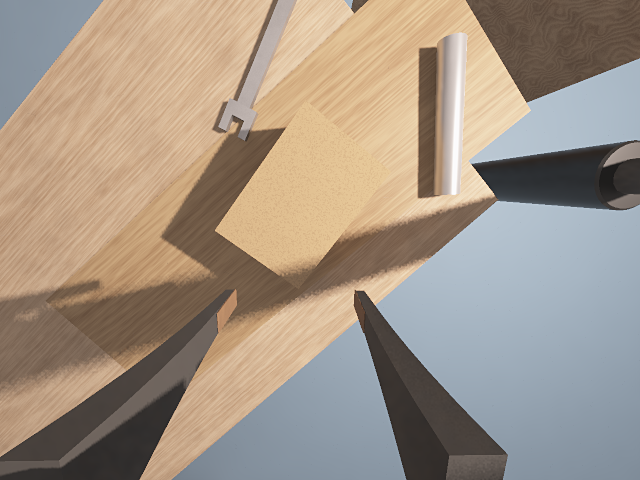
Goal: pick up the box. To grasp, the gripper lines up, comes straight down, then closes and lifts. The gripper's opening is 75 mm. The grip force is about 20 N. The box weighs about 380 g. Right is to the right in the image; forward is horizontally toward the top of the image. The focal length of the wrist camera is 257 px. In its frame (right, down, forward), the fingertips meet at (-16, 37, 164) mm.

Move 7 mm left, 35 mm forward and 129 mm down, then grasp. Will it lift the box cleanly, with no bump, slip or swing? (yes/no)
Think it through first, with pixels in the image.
Open fingertips: (262, 217) and (330, 218)
Their height above the table: 70 mm
Way in: a finger hits the box at (332, 216).
Answer: no
